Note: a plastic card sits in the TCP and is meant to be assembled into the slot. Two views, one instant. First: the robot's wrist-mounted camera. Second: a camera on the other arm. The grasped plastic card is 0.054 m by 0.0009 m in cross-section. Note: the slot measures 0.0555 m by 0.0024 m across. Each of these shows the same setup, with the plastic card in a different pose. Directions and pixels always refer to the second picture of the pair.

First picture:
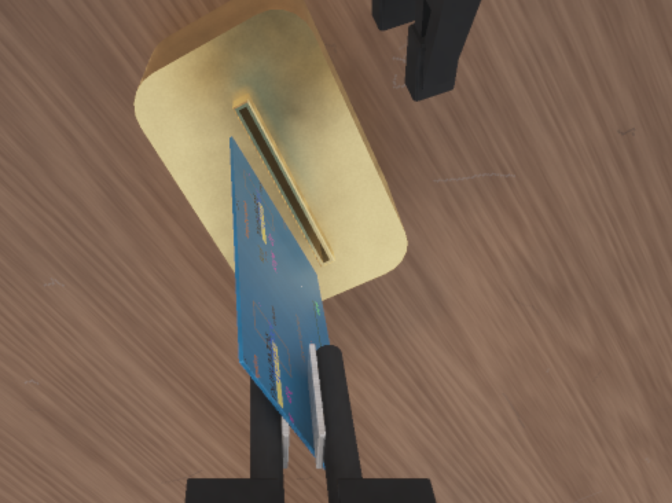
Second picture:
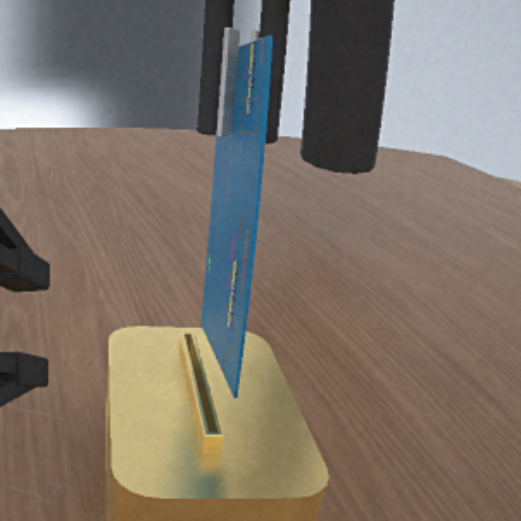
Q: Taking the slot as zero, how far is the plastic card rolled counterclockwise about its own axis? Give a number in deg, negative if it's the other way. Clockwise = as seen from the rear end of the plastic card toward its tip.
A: 0
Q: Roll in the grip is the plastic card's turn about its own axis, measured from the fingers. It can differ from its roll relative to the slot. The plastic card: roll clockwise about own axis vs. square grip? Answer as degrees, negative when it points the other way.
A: -28
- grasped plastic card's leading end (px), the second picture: (216, 357)
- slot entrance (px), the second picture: (199, 376)

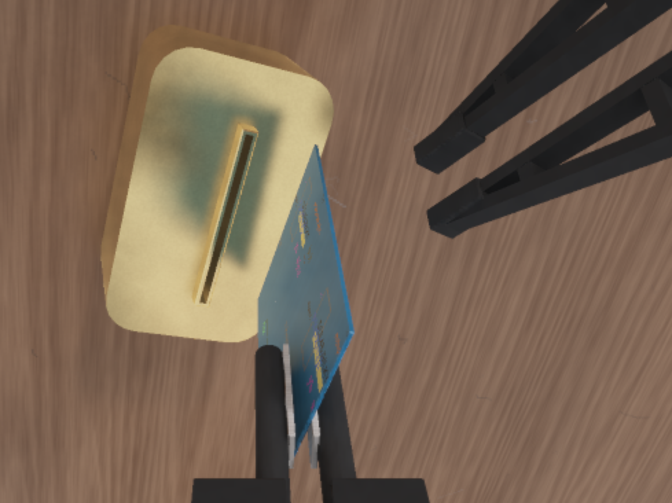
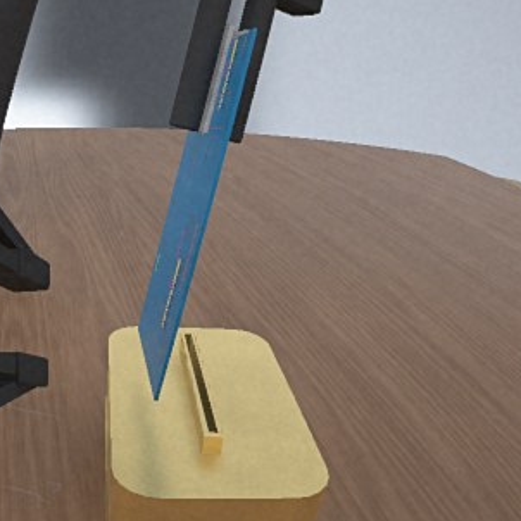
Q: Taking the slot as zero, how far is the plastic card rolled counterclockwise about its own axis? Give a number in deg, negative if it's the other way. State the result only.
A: 0
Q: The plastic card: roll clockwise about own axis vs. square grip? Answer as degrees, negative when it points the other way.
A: +17
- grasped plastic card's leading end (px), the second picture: (146, 360)
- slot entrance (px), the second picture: (199, 376)
